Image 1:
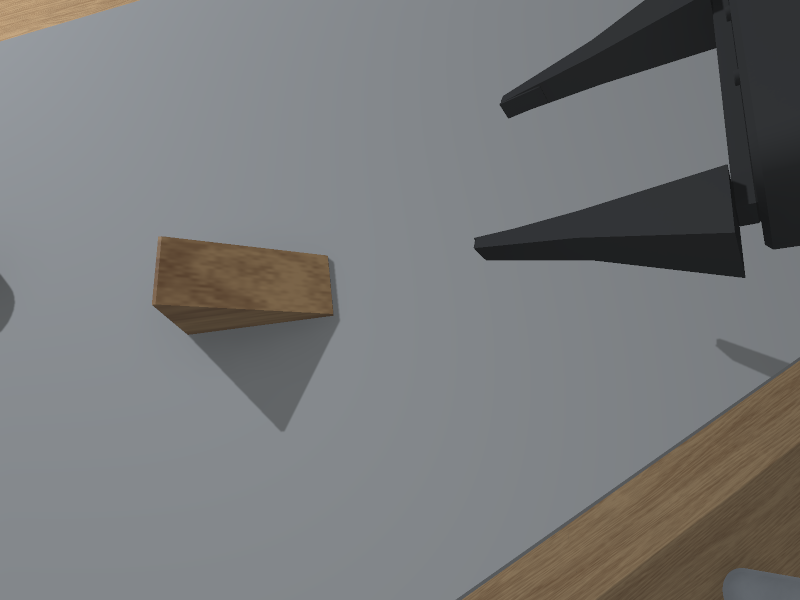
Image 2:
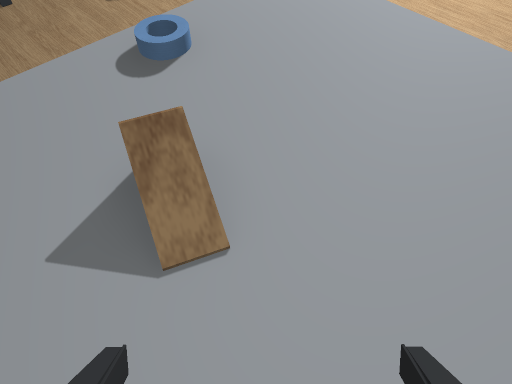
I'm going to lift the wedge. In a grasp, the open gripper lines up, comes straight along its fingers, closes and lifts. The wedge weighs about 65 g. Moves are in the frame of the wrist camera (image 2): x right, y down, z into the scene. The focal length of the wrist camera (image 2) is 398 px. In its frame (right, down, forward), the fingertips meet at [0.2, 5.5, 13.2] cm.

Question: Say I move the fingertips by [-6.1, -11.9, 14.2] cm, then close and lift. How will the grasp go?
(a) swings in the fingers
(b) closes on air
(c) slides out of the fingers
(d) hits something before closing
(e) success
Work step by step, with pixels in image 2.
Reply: Open fingertips: [106, 99] and [236, 98]
Their height above the table: 5.4 cm
Way in: clear.
Between the pads: nothing. They close 0.4 cm to the side of it.
Answer: b

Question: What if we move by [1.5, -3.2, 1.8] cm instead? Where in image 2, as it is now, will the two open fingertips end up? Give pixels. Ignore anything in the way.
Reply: [183, 253] and [423, 252]

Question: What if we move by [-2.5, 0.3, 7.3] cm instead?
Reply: [124, 305] and [298, 305]

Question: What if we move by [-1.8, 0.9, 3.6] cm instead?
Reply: [113, 344] and [326, 344]

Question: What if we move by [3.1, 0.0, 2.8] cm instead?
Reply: [226, 329] and [450, 329]
